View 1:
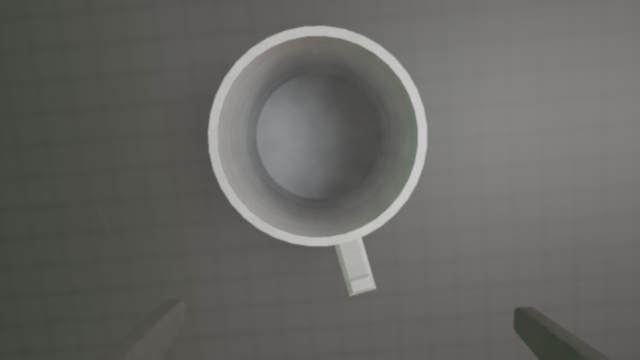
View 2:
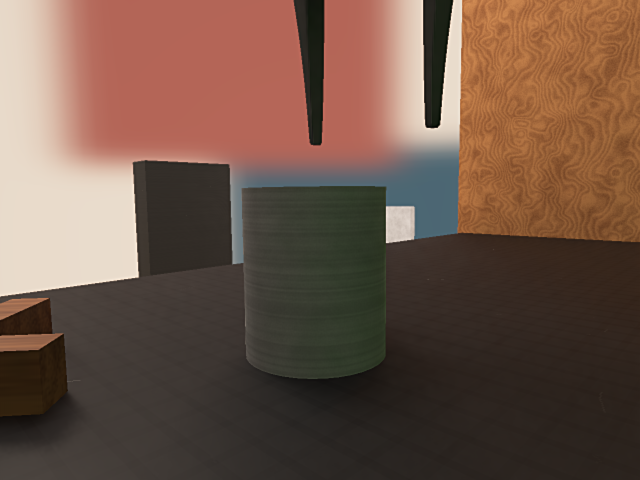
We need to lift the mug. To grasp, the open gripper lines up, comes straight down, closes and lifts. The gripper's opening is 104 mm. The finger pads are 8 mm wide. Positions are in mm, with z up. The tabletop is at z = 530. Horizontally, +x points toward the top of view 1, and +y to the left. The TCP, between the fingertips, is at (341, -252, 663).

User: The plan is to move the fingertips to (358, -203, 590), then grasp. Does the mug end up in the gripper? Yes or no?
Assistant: No

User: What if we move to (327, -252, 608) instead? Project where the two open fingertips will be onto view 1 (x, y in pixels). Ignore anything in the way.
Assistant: (226, 288) and (455, 293)

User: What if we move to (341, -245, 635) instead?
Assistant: (190, 280) and (461, 285)
